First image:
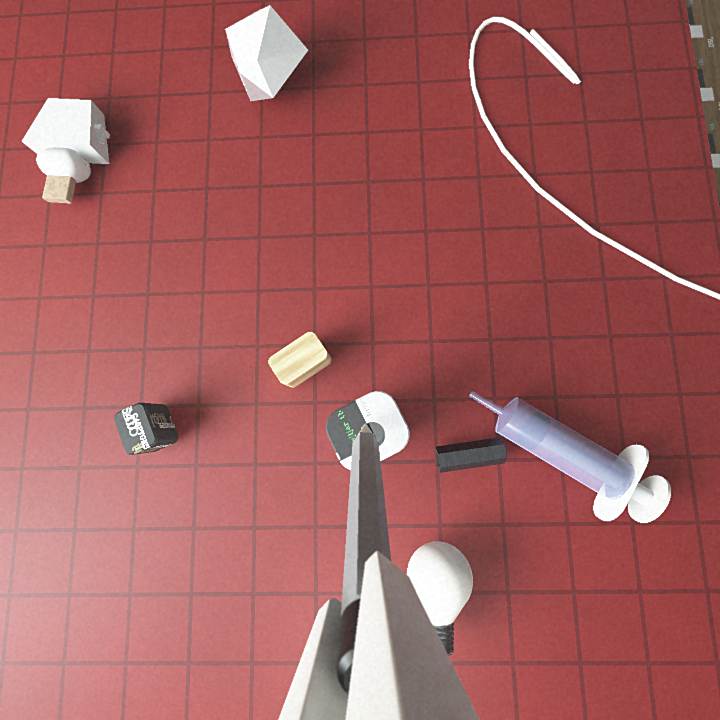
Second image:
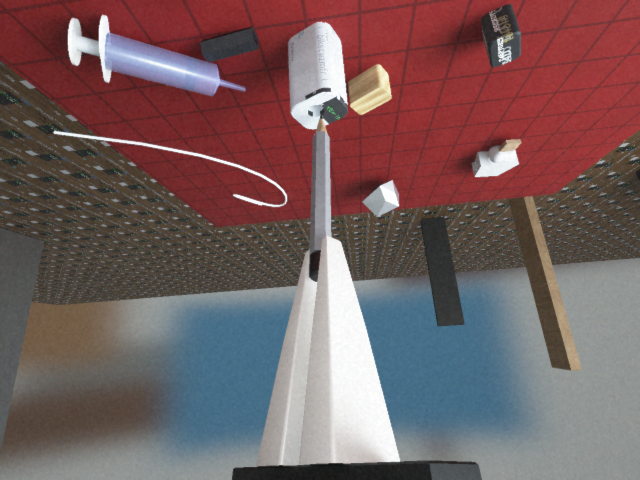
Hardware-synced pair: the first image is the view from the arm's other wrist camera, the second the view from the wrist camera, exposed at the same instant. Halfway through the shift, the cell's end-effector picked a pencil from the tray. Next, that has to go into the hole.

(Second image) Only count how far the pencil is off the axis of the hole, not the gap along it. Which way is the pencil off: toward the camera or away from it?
Away from the camera, 4.1 mm.

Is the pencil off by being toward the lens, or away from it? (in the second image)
Away from the lens, 4.1 mm.

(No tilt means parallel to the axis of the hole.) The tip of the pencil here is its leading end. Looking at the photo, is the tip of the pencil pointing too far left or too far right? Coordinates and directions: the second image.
It's pointing too far right.

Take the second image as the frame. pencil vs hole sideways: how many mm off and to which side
3.1 mm, right

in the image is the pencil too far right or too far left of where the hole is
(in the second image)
too far right

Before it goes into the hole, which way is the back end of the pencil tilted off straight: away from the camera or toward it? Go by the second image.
The back end is tilted 18.1° toward the camera.

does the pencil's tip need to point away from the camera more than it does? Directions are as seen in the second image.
no

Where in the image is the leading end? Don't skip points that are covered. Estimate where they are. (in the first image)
(365, 424)

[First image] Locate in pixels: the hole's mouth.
(372, 435)

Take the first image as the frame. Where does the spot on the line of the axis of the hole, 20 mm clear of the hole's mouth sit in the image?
(371, 436)

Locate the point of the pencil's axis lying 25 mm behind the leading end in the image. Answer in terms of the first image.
(365, 447)

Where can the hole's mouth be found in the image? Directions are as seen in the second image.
(315, 111)

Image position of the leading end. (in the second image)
(321, 115)

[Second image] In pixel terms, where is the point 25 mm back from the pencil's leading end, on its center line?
(321, 141)

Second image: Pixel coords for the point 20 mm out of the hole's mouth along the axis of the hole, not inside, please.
(317, 139)

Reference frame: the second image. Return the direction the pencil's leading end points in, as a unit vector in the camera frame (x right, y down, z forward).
[0.00, -0.81, 0.59]

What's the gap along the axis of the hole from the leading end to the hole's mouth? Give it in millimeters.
0.4 mm

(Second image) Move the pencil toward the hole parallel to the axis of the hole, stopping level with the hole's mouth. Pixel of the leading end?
(321, 115)

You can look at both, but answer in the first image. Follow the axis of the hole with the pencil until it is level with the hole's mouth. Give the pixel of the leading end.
(365, 424)
